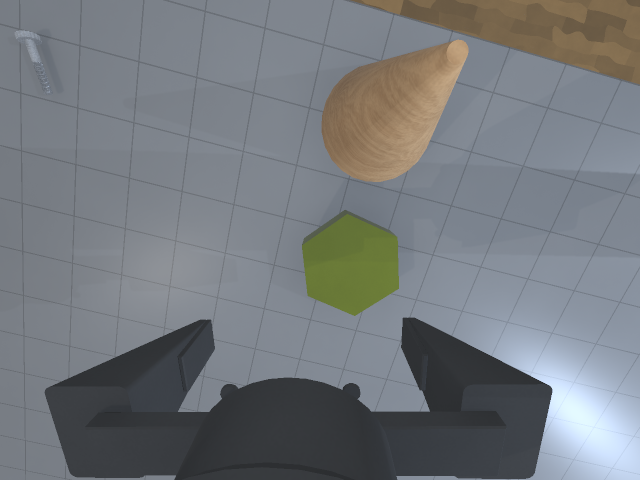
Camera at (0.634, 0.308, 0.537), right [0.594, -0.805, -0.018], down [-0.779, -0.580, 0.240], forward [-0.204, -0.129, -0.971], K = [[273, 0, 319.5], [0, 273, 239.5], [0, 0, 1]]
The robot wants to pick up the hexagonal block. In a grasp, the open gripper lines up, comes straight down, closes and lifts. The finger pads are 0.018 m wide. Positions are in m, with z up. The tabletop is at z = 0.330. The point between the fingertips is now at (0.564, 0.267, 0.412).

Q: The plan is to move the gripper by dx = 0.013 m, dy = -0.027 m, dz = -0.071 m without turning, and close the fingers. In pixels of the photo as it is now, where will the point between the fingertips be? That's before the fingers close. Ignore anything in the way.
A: (350, 286)

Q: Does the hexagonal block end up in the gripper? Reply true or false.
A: true
